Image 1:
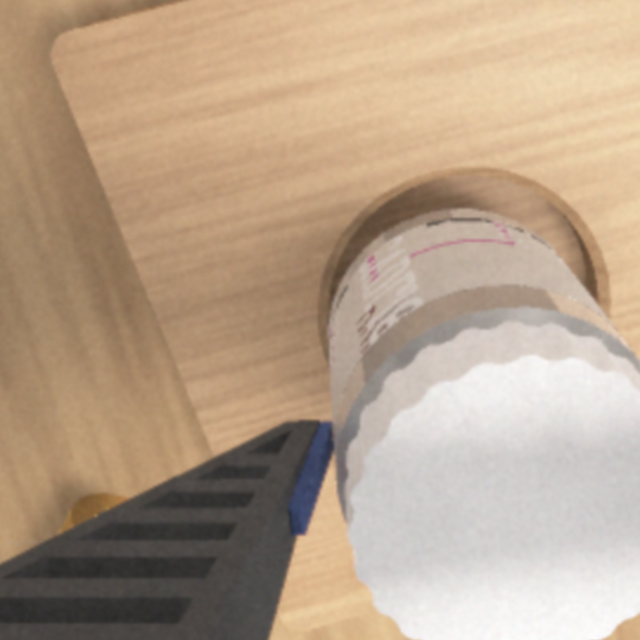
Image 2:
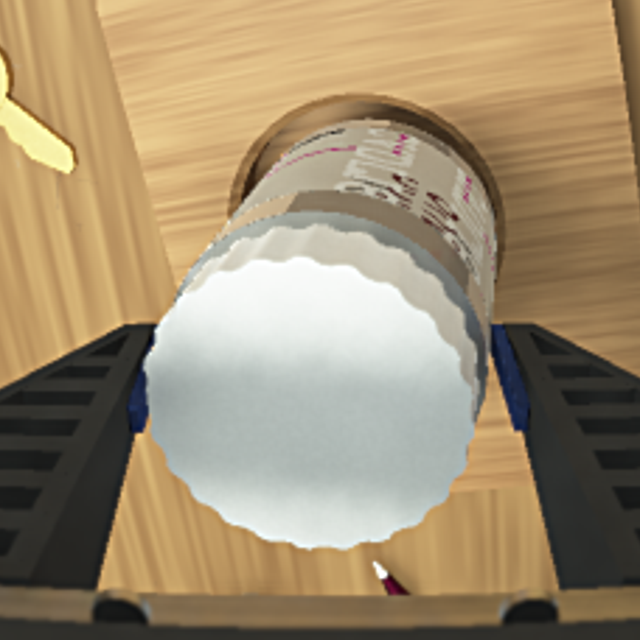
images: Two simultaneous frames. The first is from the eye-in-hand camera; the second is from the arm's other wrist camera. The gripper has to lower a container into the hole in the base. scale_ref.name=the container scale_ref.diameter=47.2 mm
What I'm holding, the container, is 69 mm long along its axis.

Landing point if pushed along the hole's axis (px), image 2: [378, 226]
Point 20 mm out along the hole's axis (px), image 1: [483, 354]
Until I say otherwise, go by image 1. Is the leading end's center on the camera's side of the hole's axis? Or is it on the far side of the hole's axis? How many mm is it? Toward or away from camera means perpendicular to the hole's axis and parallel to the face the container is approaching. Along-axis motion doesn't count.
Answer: Far side, 0.3 mm
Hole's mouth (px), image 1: [467, 315]
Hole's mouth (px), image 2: [364, 231]
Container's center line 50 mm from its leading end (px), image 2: [328, 351]
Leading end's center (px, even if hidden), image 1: [456, 332]
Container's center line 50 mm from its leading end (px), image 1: [501, 453]
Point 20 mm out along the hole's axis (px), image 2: [348, 269]
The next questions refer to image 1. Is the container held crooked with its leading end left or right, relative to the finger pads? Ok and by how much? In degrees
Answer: Left, 10 degrees
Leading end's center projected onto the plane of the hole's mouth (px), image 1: [453, 322]
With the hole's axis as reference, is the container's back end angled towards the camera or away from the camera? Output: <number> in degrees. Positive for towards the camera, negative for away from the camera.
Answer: 0
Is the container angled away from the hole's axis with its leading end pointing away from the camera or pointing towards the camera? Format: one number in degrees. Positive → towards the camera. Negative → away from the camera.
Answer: 0
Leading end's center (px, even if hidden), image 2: [374, 234]
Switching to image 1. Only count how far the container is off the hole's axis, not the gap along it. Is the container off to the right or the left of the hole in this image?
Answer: The left
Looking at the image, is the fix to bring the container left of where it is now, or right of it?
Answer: The fix is to bring it right.
